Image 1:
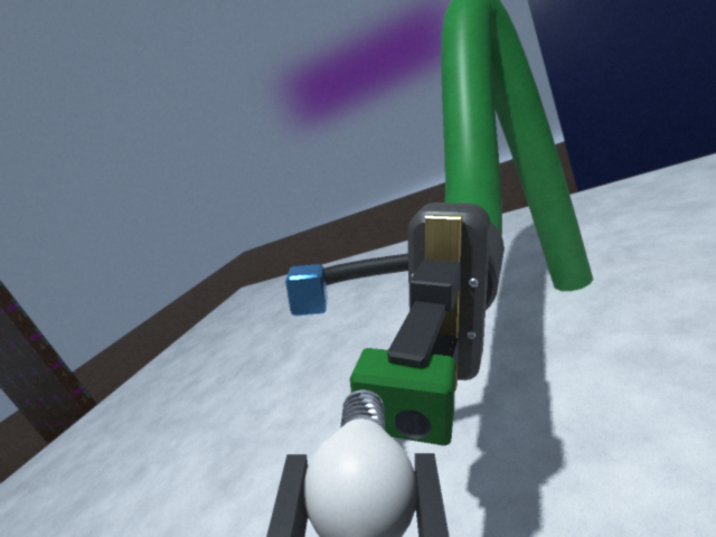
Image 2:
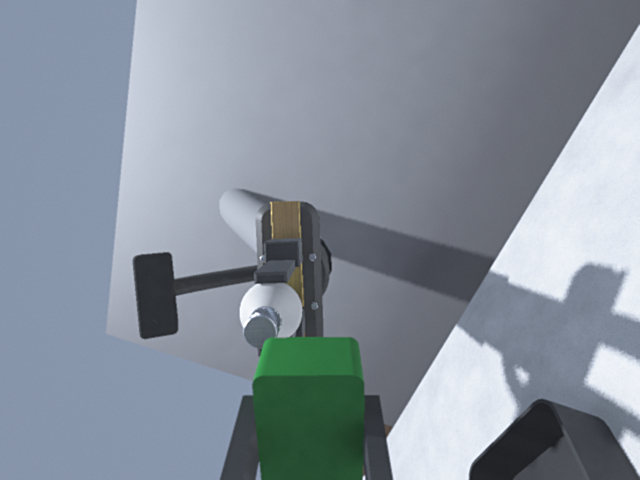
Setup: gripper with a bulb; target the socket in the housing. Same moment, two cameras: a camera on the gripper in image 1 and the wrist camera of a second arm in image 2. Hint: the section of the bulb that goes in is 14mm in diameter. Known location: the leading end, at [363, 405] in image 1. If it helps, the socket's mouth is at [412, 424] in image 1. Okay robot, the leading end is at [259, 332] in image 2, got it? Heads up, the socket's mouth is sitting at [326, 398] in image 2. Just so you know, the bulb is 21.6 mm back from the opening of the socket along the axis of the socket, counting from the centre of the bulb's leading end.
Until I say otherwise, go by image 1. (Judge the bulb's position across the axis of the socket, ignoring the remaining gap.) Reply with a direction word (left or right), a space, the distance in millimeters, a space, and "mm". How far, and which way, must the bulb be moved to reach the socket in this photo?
right 18.8 mm
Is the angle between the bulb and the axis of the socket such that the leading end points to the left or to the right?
left
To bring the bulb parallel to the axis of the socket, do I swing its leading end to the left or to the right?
right
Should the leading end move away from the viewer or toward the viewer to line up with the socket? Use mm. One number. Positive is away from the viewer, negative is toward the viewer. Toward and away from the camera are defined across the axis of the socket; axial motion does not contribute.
+21.9
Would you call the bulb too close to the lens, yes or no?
Yes
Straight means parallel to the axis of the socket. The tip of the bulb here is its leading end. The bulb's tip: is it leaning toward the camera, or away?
away
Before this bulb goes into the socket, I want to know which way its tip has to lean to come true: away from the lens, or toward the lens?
Toward the lens
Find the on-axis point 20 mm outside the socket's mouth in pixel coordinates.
[403, 465]
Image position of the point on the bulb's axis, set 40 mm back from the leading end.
[359, 518]
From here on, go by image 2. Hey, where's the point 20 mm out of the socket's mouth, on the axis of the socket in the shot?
[326, 361]
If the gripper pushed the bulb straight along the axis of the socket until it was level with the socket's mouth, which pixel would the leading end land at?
[248, 367]
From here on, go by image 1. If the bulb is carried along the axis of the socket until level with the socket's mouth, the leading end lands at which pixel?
[378, 366]
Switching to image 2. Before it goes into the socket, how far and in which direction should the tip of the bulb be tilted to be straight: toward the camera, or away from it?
14.0° away from the camera
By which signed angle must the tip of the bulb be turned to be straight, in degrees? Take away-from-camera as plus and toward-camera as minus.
+14.0°
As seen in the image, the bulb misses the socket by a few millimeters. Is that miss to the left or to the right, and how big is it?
To the left, 27.8 mm
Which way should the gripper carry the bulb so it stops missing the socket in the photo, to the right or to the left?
It should carry it to the right.
